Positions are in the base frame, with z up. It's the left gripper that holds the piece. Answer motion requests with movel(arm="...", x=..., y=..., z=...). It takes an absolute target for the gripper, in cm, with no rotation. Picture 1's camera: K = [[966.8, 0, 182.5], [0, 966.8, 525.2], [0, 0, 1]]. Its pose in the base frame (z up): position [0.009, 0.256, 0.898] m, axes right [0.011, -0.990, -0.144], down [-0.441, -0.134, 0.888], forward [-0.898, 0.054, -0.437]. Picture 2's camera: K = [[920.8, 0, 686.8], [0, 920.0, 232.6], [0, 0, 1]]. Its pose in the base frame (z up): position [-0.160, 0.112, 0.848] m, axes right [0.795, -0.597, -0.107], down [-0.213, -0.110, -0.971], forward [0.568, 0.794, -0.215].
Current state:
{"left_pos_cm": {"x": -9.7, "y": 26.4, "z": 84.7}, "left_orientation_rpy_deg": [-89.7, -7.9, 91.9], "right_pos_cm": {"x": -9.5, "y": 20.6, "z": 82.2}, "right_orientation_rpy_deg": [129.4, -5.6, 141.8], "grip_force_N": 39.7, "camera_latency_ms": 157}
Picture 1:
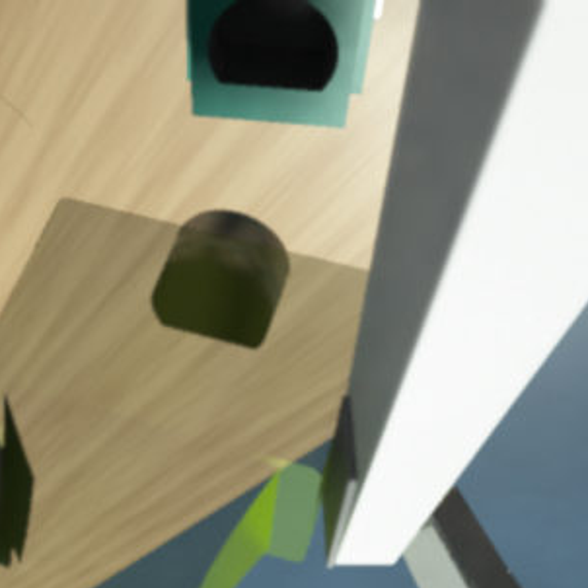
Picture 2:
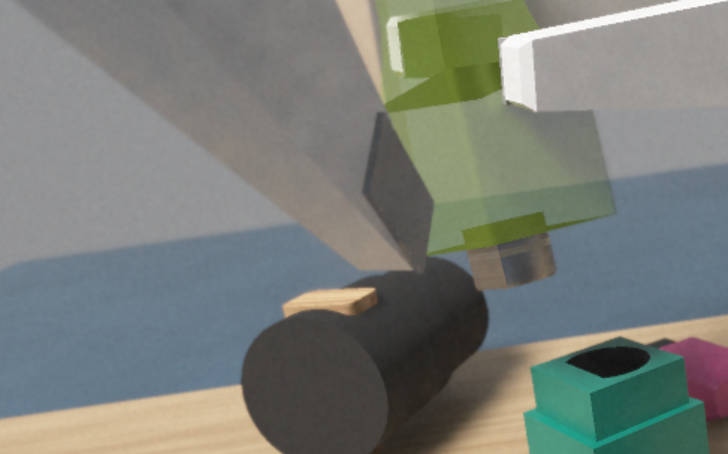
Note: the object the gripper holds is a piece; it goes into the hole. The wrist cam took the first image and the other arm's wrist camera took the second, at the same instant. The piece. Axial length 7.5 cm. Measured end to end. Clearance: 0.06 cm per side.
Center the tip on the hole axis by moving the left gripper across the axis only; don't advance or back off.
movel(arm="left", x=-8.1, y=26.2, z=84.7)
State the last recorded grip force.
39.7 N
